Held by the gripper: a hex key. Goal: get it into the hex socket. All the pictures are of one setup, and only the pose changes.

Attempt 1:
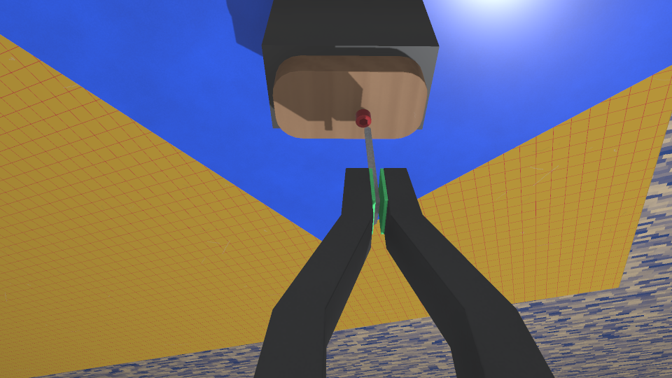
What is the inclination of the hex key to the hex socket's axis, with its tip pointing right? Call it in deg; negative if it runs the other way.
-1
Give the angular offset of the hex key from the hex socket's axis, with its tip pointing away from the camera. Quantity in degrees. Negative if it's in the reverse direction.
-6
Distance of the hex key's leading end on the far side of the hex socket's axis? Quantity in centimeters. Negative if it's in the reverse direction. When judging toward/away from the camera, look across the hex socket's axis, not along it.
+0.29
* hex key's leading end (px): [367, 129]
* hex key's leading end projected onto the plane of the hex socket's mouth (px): [367, 126]
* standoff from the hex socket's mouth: 0.16 cm

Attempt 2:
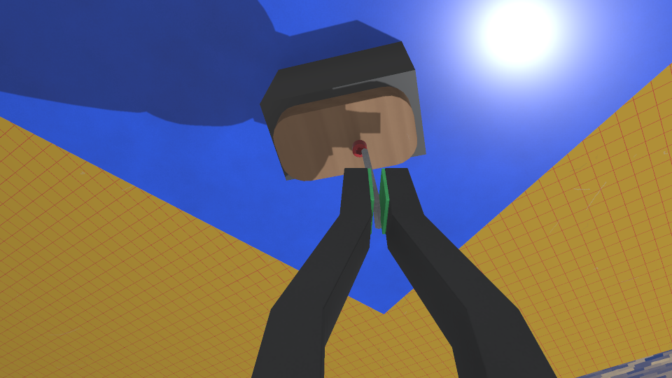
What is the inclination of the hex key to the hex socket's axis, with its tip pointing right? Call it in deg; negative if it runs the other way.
-4
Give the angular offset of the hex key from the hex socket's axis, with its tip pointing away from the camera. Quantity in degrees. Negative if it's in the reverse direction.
+1
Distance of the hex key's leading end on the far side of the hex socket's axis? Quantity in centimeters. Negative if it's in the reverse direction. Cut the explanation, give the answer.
-0.03
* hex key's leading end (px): [364, 151]
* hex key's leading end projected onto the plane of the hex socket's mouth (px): [364, 150]
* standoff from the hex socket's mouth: 0.08 cm

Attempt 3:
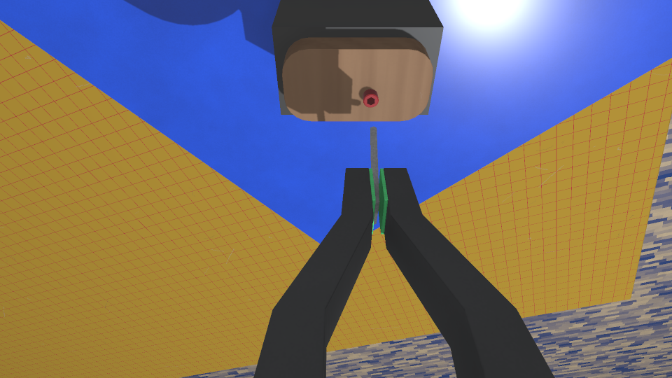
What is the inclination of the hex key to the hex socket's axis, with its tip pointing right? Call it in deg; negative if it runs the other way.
+4
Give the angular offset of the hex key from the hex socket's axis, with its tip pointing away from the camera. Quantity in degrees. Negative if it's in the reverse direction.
-11
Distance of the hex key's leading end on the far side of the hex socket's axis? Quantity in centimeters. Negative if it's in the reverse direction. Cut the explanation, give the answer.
+0.79
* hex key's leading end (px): [373, 128]
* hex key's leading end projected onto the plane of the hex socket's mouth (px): [371, 116]
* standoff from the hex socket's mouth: 1.05 cm

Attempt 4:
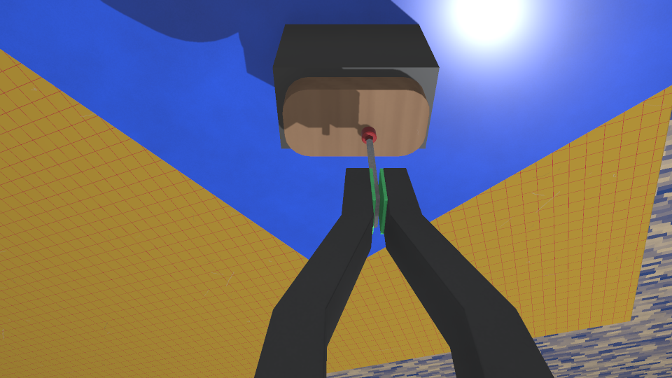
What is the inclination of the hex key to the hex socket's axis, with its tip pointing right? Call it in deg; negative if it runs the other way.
0
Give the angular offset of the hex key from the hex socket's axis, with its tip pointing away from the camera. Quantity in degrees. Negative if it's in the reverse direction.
0
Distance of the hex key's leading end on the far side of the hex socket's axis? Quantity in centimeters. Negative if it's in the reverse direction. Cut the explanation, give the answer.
0.00
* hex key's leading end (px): [369, 141]
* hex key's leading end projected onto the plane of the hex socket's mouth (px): [369, 138]
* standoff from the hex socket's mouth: 0.24 cm

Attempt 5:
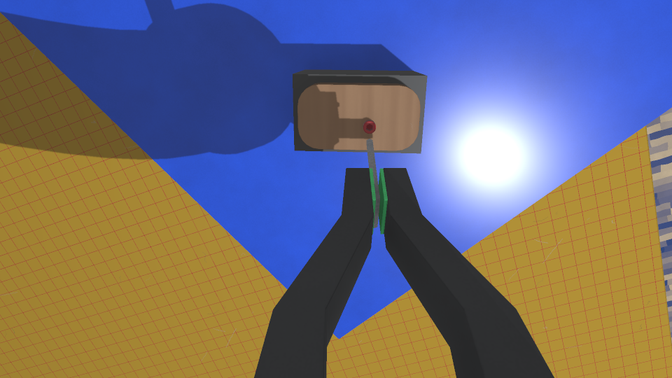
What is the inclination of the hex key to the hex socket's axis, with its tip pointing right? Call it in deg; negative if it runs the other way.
-3
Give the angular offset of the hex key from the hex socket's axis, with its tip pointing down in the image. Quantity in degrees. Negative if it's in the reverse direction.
-21
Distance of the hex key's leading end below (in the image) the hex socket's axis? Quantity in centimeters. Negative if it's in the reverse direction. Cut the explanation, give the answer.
-0.01
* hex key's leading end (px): [369, 141]
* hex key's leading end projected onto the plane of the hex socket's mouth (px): [367, 127]
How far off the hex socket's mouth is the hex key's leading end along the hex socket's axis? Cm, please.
Unclear when looking along the axis: probably 2.80 to 5.10 cm. A side view would settle it.

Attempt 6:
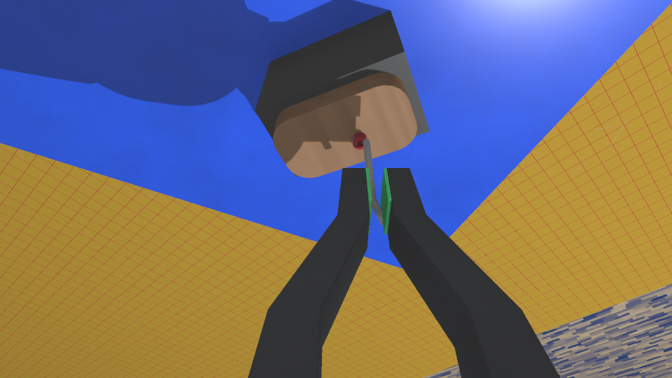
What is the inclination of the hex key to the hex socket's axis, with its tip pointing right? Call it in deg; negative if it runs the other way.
0
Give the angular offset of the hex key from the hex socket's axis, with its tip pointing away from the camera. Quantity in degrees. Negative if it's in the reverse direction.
0
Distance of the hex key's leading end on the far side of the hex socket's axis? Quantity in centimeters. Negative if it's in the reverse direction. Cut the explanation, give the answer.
-0.23
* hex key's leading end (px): [366, 141]
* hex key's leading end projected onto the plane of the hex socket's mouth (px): [366, 139]
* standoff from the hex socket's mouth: 0.18 cm

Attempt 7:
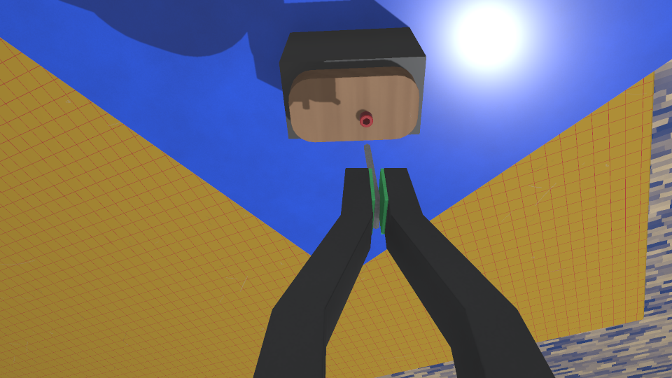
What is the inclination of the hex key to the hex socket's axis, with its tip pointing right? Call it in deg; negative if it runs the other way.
-2
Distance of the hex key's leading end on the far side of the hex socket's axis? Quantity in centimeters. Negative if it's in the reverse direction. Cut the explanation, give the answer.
-0.04
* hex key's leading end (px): [366, 146]
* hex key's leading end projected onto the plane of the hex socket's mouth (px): [363, 121]
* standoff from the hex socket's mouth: 2.65 cm

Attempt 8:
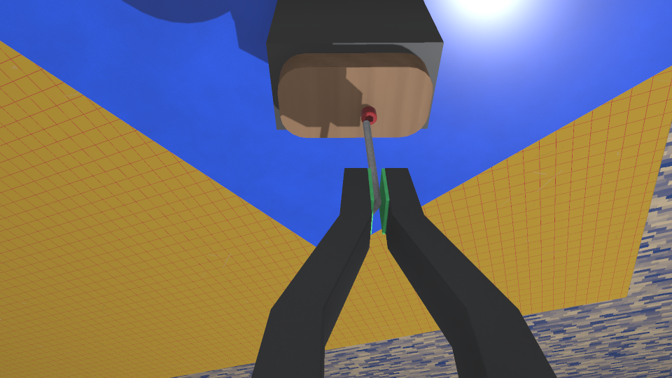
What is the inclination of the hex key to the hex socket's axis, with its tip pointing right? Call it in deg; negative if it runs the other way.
-1
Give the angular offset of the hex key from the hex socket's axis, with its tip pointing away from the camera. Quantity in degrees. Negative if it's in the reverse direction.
-17
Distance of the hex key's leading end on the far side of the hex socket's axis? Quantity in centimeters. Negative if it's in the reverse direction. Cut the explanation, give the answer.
+0.01
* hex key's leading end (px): [366, 122]
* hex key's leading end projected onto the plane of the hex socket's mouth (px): [365, 119]
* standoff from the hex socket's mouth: 0.20 cm
